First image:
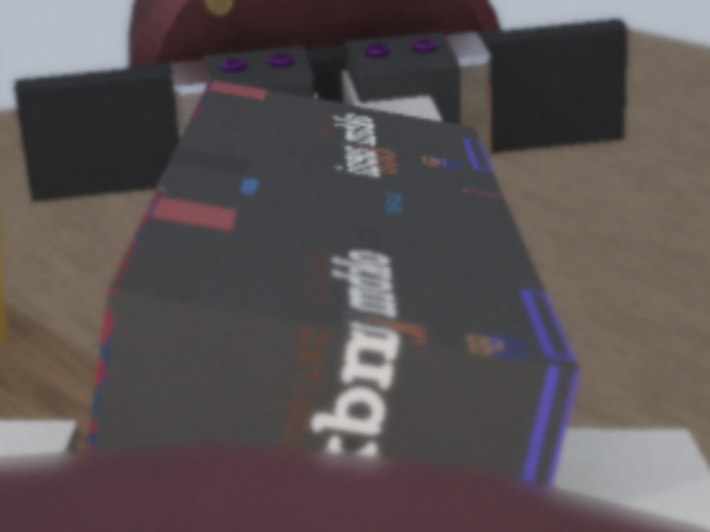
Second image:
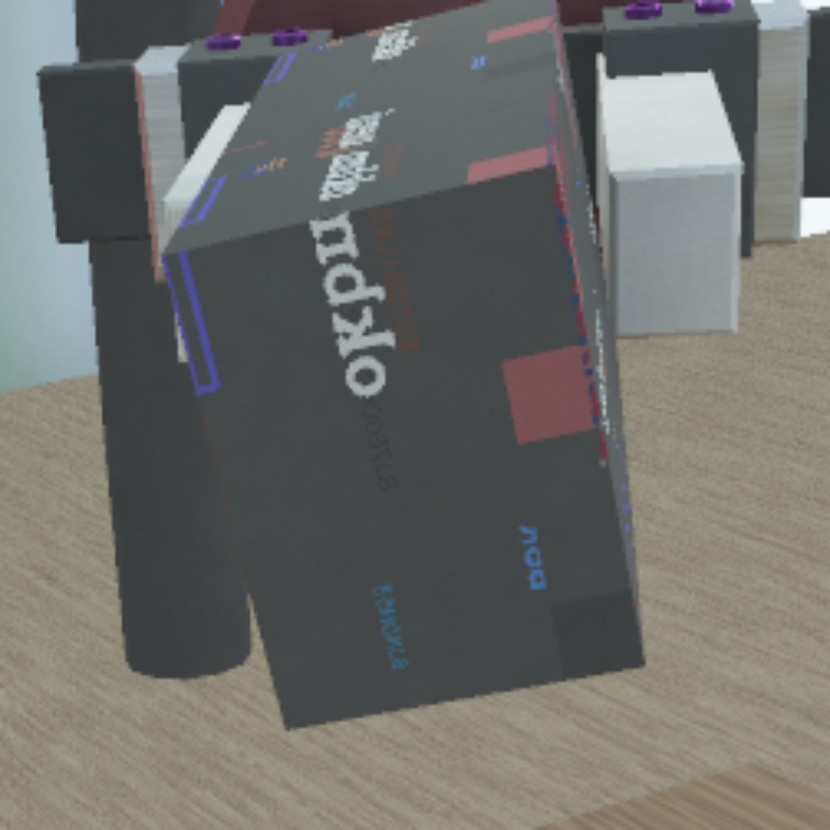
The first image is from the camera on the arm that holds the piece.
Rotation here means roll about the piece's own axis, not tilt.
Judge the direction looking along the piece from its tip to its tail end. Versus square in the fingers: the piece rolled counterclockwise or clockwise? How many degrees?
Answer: Counterclockwise, 9 degrees

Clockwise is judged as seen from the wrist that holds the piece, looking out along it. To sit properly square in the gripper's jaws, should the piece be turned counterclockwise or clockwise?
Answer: Counterclockwise

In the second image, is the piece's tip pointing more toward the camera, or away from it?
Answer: Toward

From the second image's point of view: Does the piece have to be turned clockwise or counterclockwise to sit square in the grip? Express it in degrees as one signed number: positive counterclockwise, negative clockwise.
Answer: -9
